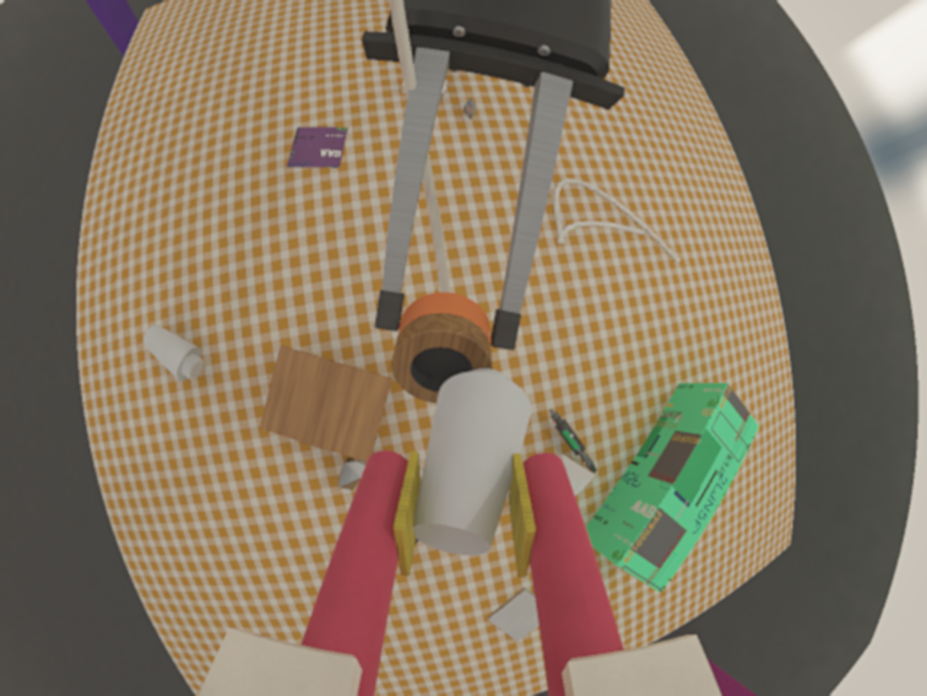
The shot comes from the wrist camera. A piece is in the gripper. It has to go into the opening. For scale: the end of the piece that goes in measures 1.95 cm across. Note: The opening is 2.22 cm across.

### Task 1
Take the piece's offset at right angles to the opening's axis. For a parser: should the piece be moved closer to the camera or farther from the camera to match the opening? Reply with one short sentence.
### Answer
It should be moved closer to the camera.

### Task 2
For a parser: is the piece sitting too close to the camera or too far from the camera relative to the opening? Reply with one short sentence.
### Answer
It is too far from the camera.

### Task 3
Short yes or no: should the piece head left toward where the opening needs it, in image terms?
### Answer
Yes

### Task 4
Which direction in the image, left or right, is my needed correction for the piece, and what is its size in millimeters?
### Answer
Left, 16.7 mm

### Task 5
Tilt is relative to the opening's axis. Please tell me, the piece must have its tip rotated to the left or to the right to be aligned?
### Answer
To the left.

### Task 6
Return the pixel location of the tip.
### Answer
[488, 387]

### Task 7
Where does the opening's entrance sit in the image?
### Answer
[441, 371]

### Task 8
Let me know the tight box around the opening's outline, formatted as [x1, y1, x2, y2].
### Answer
[410, 346, 473, 392]

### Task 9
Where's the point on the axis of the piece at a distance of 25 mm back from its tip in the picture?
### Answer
[475, 444]

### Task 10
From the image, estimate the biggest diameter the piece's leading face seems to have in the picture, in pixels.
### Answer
51

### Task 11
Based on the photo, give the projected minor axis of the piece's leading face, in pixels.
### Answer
35

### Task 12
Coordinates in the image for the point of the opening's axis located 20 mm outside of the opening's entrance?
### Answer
[437, 415]

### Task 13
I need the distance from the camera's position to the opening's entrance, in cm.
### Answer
13.3 cm

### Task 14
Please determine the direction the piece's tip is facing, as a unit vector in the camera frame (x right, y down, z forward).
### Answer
[0.21, -0.63, 0.74]

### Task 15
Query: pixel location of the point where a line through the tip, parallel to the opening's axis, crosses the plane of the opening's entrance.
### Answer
[488, 383]
